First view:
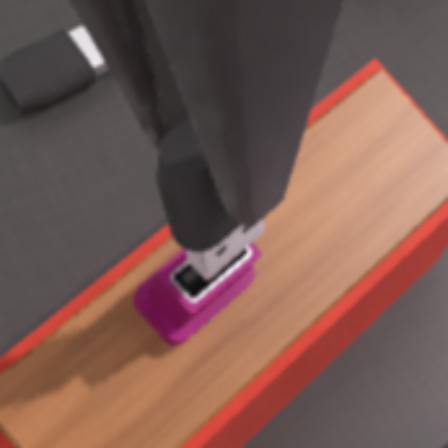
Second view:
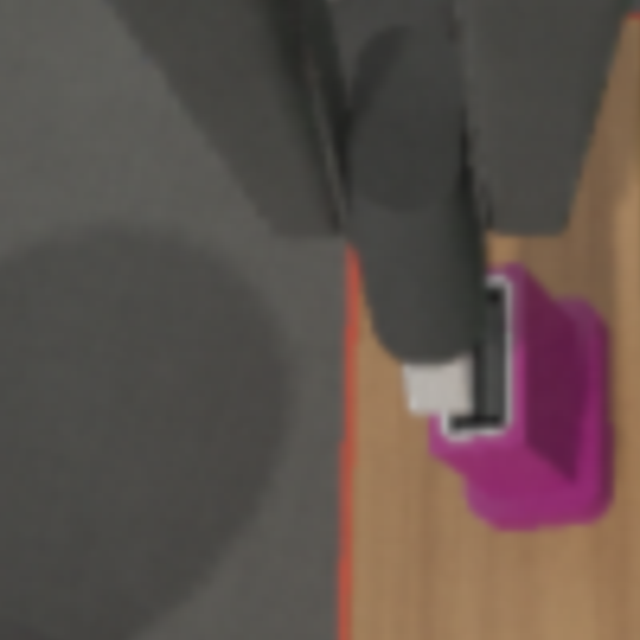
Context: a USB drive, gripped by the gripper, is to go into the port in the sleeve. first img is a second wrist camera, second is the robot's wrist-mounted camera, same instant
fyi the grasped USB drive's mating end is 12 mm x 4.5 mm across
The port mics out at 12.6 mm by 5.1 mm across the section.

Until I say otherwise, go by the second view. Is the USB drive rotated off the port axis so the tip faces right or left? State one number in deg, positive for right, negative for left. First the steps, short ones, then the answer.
Tip at (443, 343)
30 mm back along its center line: (410, 134)
If it were straight, that would be at (263, 184)
The difference has a component of 135.2 px right
At about 14.53 px/mm, that's 135.2 / 14.53 = 9.3 mm
Its rear end leans asin(9.3 / 30) = 18° that way, so its tip points left
Final answer: -18
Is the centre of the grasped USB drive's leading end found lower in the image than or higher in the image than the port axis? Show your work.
Tip at (443, 343), port at (476, 357)
Gap along the axis ≈ 7.2 mm
Pushed straight in, it lands at (477, 373)
Its miss has a component of 15.8 px down in the image
Scale that way ≈ 11.58 px/mm
Offset = 15.8 / 11.58 = 1.4 mm
Final answer: Lower
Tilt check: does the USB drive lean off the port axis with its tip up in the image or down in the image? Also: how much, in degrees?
Down, 5°
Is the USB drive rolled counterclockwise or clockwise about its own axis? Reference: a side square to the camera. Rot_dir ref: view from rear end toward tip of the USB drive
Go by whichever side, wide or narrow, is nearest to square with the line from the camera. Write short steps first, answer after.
Across its tip, its midline runs from (414, 343) to (472, 343)
Square to the camera, that would run from (414, 347) to (471, 338)
So it's rolled about 10° clockwise
Final answer: Clockwise
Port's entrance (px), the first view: (211, 264)
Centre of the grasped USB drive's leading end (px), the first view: (226, 246)
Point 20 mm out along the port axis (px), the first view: (239, 228)
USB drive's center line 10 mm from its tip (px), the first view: (221, 216)
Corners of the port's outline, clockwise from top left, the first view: (171, 276), (229, 229), (249, 252), (192, 301)
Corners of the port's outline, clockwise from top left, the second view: (448, 290), (505, 281), (506, 427), (446, 435)
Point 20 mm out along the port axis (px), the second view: (375, 266)
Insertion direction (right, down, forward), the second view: [0.32, 0.32, 0.89]
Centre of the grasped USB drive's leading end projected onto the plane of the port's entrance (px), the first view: (217, 259)
